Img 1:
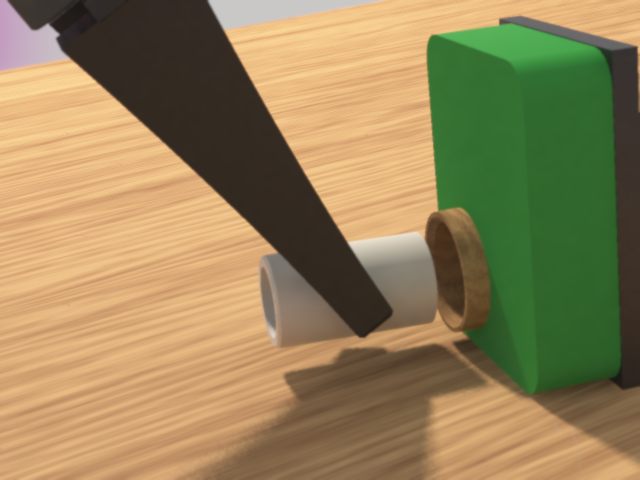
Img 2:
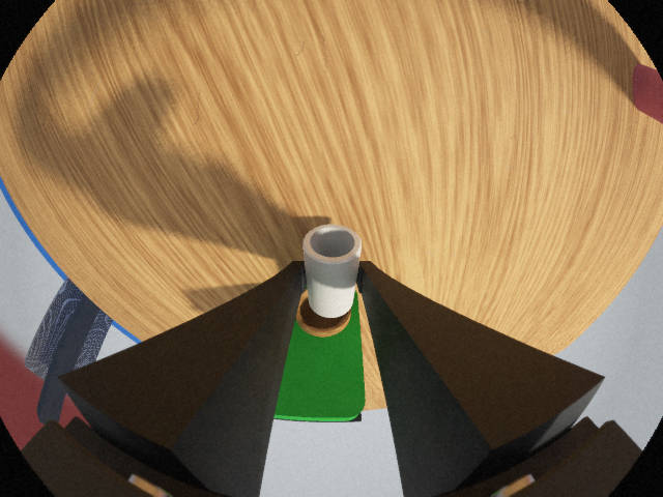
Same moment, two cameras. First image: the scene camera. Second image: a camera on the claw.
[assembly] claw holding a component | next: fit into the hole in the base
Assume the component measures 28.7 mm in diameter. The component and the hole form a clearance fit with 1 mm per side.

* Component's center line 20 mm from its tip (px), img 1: (360, 287)
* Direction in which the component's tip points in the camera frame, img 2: [-0.02, 0.72, 0.69]
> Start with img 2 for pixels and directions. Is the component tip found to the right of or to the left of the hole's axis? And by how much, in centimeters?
0.54 cm right
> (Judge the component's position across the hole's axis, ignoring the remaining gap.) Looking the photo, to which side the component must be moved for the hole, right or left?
Left
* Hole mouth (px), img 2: (322, 306)
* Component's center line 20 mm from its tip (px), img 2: (331, 278)
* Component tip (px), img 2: (330, 298)
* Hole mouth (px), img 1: (444, 272)
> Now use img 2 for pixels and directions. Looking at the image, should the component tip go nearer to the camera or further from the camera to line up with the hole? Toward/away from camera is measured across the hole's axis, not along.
Nearer
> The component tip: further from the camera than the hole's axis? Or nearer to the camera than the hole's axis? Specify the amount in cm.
0.23 cm further
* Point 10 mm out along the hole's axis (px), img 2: (322, 297)
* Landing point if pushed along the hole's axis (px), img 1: (439, 274)
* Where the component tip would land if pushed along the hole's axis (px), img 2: (330, 303)
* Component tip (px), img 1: (422, 277)
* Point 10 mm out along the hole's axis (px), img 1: (413, 277)
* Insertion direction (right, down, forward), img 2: [-0.01, 0.74, 0.68]
